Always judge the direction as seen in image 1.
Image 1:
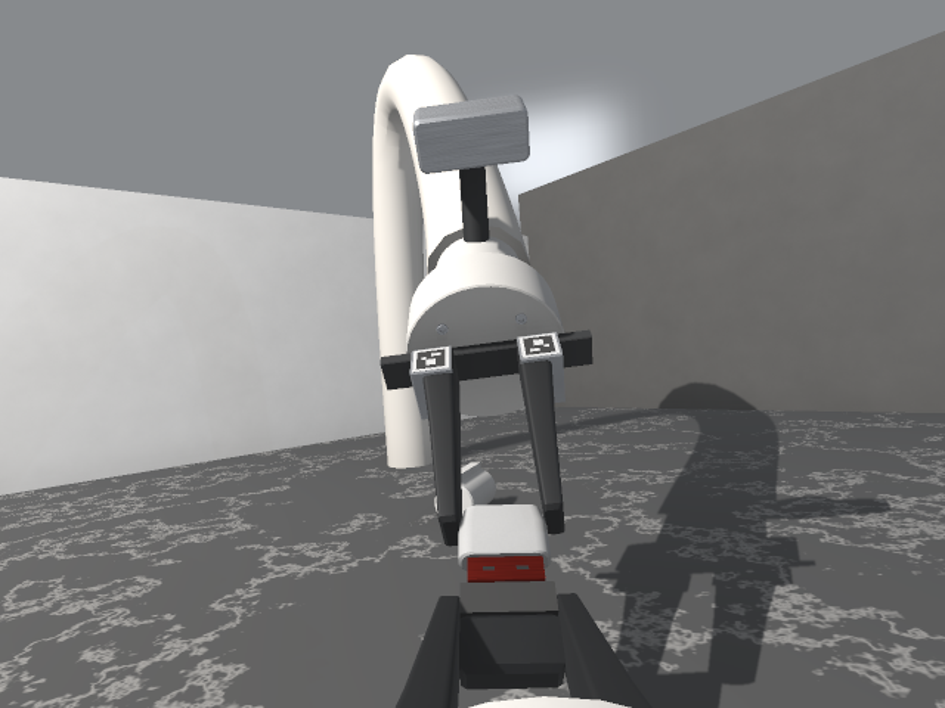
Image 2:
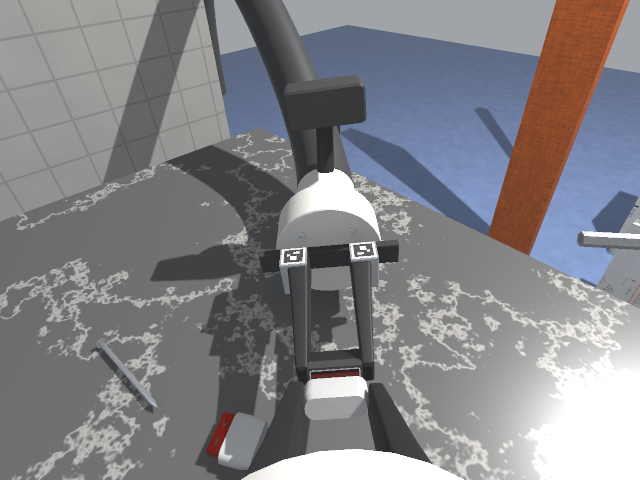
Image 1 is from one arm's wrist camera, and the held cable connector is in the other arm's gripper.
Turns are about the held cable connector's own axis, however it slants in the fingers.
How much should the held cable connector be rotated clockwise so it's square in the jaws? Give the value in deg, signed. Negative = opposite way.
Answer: -6
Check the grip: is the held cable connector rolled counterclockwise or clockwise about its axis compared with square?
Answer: clockwise
